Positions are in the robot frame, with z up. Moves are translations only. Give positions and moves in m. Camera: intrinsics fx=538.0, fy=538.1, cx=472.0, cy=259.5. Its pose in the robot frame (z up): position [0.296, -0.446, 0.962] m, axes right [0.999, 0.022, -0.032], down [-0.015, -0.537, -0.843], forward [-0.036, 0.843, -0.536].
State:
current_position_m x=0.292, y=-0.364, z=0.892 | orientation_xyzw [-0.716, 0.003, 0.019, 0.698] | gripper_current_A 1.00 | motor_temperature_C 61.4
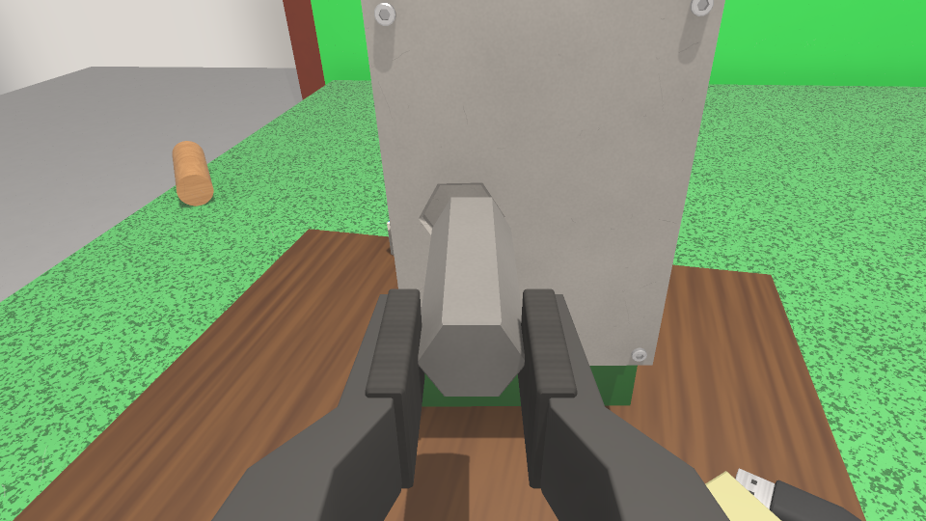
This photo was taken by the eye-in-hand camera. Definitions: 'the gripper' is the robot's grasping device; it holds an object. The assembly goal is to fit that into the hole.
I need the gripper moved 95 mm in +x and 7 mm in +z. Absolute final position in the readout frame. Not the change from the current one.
x=0.387, y=-0.364, z=0.899
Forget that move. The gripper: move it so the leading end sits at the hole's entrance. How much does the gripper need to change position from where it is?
x=-0.003, y=0.015, z=-0.005
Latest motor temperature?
61.4 C
